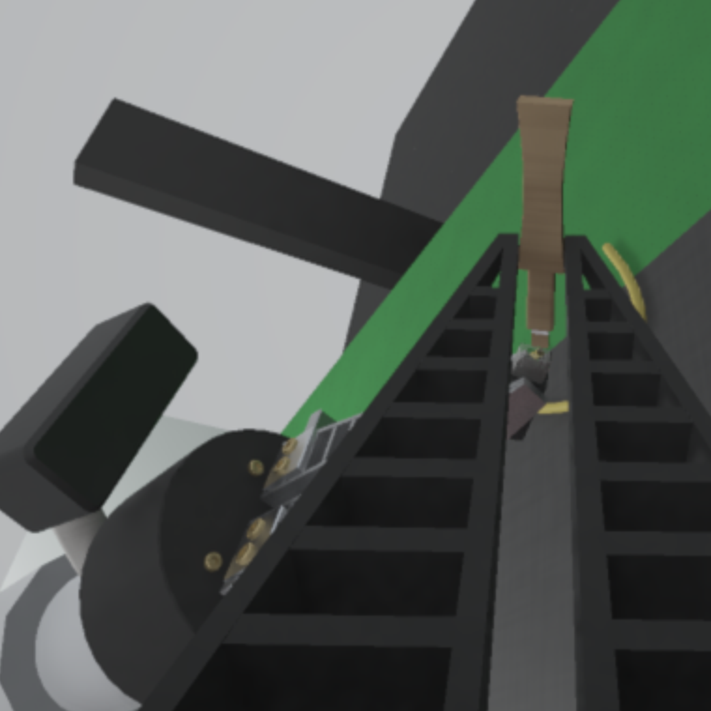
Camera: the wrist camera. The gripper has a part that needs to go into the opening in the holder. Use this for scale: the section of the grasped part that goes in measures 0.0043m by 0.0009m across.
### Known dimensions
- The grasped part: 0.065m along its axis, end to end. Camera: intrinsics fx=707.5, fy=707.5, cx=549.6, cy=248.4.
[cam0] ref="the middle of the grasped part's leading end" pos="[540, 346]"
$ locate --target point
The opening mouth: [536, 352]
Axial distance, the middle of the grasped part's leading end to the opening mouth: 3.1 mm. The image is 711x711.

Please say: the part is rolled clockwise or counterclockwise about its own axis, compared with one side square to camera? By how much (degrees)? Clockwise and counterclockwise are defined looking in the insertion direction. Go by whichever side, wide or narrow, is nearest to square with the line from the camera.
Hard to tell from this view: somewhere between 18° clockwise and 24° counterclockwise. I'd look again from closer, or from another side.

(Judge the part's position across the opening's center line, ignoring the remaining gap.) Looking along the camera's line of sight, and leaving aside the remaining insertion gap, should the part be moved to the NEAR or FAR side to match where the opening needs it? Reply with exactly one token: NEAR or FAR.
FAR

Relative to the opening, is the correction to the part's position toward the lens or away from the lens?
Away from the lens

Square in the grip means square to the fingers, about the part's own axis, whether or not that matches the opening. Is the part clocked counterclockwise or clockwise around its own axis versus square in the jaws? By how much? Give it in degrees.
Hard to tell from this view: probably between 34° clockwise and 9° counterclockwise. I'd look again from closer, or from another side.

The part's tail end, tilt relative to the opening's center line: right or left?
Left

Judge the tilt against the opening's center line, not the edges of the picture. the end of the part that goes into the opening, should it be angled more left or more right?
left

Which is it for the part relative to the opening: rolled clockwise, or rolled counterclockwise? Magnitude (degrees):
Unclear from this view: probably between 44° clockwise and 1° clockwise. I'd look again from closer, or from another side.

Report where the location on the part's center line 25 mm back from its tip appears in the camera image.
[541, 262]

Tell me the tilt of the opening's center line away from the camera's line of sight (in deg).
52

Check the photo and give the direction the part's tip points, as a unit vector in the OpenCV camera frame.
[-0.02, 0.86, 0.50]

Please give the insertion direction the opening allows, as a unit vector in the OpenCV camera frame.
[-0.32, 0.81, 0.50]

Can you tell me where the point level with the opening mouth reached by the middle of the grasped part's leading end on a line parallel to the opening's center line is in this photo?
[536, 355]

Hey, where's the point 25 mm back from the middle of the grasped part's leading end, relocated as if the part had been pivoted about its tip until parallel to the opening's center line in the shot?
[573, 268]

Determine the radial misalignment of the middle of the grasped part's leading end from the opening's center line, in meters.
0.0012
